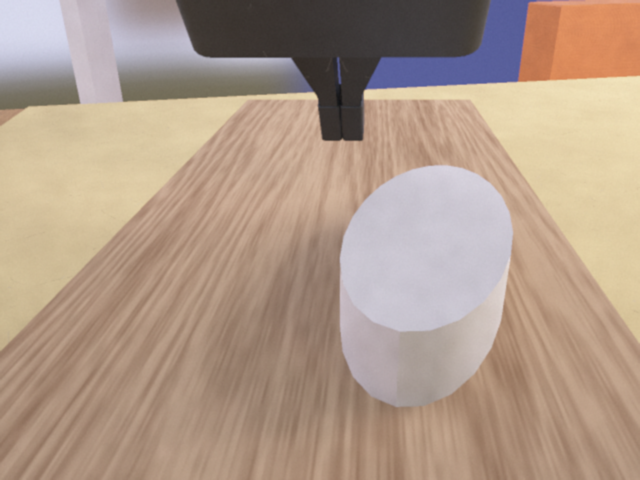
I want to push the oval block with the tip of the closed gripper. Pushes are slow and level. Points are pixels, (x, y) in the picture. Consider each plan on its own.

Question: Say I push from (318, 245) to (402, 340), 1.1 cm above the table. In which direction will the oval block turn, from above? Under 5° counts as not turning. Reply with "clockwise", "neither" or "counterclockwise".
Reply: counterclockwise

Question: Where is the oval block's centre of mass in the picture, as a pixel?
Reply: (427, 255)

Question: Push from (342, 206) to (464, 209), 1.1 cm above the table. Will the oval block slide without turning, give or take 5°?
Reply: No

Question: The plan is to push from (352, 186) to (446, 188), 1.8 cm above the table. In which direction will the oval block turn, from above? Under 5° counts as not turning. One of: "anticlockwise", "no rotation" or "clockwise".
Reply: clockwise

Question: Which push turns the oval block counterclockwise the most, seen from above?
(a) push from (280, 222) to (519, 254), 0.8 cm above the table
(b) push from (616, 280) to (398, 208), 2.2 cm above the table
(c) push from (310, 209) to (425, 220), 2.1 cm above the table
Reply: (b)

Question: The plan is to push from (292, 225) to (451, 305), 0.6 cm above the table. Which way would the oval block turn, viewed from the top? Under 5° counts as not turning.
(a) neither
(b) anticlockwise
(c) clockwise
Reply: b

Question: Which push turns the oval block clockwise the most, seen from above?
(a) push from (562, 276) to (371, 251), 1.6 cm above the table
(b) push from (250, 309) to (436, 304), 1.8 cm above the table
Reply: (a)

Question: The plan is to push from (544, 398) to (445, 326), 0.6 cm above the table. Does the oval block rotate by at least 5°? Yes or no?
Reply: Yes
